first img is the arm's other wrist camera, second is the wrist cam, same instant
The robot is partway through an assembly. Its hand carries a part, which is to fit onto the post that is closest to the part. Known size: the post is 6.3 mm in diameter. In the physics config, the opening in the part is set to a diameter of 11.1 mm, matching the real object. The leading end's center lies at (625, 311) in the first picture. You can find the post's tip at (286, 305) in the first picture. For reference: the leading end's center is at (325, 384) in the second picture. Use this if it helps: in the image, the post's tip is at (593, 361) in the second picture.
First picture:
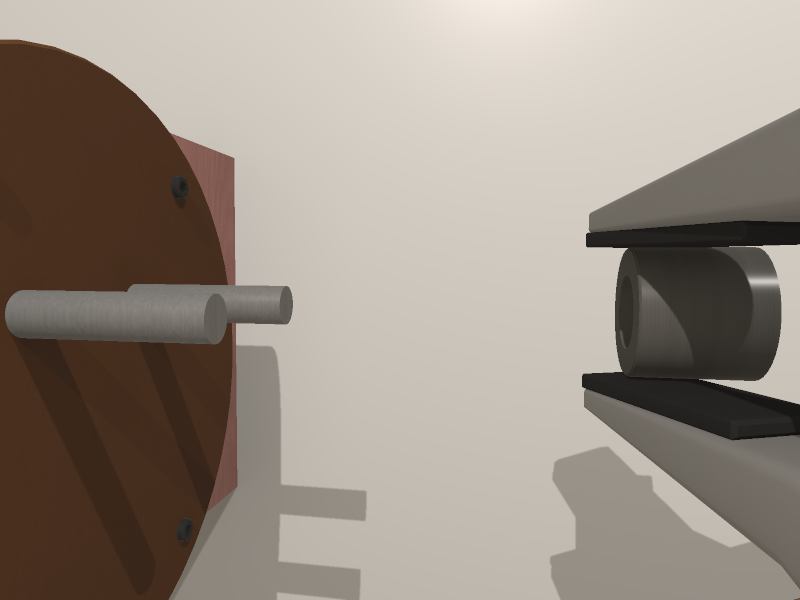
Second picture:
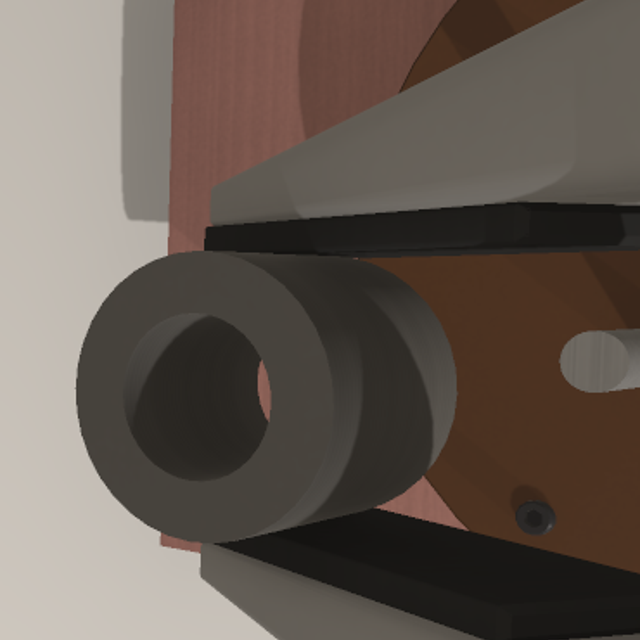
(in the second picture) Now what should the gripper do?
It's lined up and straight, so slide it straight on.
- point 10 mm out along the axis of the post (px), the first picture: (346, 306)
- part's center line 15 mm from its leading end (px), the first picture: (734, 313)
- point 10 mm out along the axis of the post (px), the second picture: (556, 365)
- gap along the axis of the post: 52.7 mm
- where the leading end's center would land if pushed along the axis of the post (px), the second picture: (585, 361)
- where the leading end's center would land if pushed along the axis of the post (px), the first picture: (288, 305)
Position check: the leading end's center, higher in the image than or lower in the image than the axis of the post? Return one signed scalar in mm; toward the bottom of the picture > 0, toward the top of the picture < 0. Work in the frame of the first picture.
0.0
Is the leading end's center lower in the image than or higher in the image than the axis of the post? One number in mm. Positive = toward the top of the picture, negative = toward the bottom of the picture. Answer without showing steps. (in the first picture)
0.0
